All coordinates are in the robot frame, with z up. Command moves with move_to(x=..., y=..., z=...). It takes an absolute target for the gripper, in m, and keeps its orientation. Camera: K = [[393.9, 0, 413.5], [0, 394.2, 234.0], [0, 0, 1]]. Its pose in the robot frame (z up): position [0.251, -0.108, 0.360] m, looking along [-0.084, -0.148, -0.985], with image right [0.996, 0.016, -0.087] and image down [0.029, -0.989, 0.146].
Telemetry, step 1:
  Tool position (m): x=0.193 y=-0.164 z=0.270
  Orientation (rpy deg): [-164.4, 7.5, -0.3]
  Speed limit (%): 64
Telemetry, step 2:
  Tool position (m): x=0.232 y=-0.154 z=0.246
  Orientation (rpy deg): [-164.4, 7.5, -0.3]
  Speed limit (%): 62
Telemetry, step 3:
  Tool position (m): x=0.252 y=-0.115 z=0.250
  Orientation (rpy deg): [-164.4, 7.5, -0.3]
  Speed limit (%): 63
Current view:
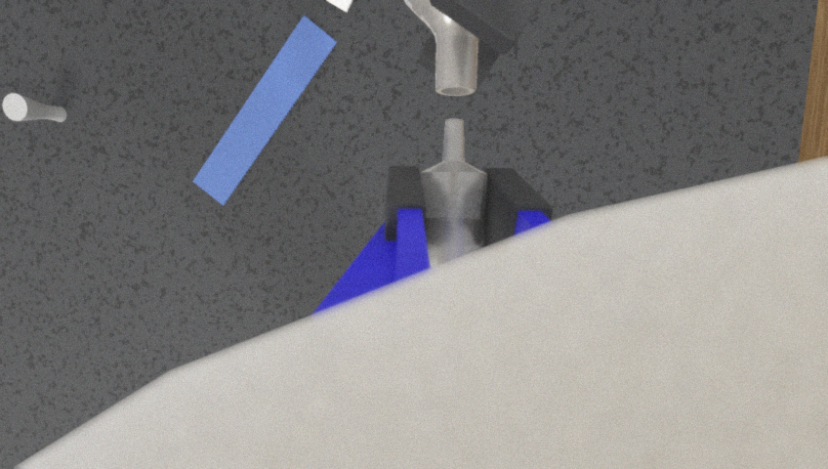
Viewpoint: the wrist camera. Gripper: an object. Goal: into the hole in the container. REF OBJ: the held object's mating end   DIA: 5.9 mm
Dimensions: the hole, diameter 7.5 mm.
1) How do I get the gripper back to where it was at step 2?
move_to(x=0.232, y=-0.154, z=0.246)

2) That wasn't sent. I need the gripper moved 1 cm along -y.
move_to(x=0.252, y=-0.125, z=0.250)
